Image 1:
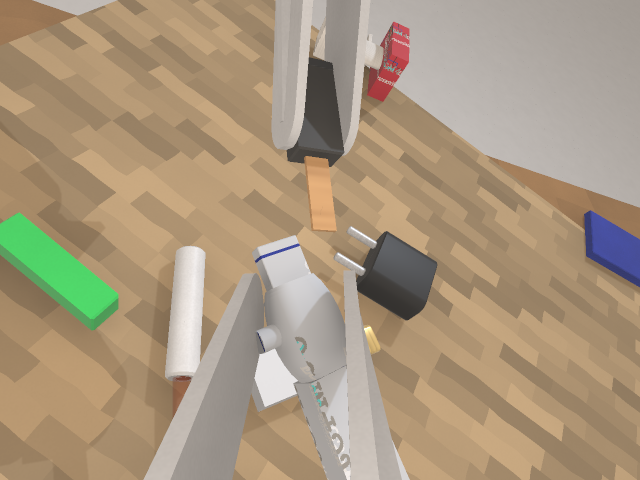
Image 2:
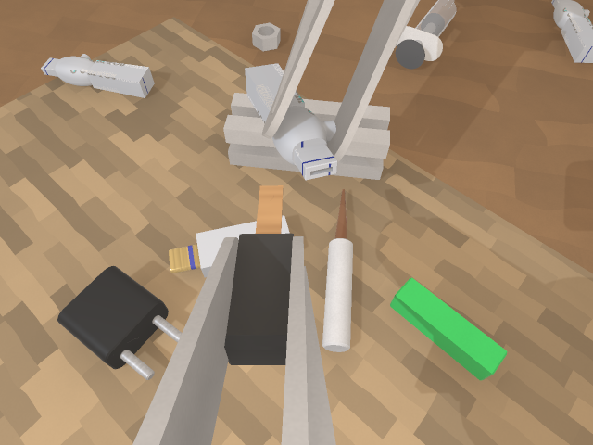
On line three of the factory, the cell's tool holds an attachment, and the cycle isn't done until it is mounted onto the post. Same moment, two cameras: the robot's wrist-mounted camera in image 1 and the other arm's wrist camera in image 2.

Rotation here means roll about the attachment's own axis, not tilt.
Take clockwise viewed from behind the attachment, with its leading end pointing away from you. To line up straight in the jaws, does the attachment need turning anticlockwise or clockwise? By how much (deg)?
29° anticlockwise
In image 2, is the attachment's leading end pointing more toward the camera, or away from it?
toward
